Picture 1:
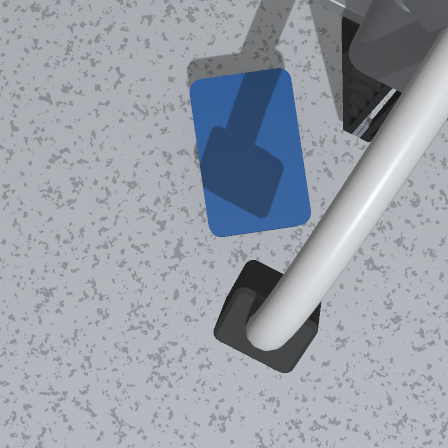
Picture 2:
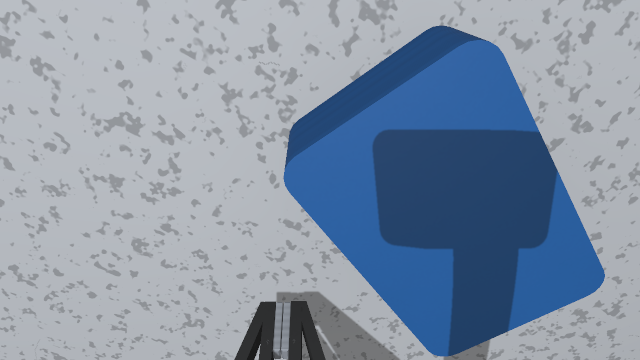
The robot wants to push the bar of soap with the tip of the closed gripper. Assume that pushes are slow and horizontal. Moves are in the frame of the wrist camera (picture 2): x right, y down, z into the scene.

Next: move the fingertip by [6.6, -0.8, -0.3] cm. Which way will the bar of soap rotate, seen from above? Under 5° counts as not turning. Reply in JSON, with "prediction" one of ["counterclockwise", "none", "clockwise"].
{"prediction": "counterclockwise"}

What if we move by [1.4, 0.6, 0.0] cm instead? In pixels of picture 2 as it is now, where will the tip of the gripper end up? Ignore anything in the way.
[329, 326]
